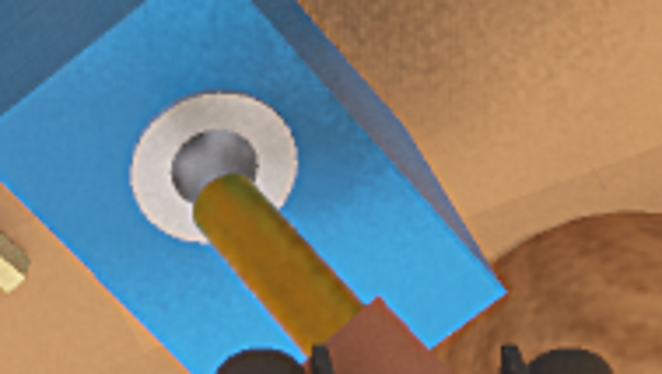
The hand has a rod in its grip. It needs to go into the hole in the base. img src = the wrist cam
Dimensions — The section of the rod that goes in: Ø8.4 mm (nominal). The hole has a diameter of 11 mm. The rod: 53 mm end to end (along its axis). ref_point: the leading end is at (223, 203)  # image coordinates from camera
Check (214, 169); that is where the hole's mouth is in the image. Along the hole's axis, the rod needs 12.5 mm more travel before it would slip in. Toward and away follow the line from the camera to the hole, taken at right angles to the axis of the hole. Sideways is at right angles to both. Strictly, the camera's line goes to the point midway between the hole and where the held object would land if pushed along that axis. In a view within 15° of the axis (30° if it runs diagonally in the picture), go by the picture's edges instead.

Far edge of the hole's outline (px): (228, 204)
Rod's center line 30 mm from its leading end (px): (351, 348)
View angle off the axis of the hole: 30 degrees
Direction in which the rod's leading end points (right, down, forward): [-0.37, -0.41, 0.84]
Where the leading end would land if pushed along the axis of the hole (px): (203, 153)
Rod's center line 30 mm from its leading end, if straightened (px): (280, 344)

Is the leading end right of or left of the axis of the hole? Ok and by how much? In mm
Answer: Left, 1 mm

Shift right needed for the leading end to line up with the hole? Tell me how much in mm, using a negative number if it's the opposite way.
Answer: +1

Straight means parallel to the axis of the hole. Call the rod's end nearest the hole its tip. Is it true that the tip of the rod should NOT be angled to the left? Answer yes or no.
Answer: yes

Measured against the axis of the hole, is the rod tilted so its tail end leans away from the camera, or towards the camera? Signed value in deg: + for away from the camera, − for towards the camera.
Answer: +9

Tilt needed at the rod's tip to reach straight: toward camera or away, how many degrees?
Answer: Away, 9°

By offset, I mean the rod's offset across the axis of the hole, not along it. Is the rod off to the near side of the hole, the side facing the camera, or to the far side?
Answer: near
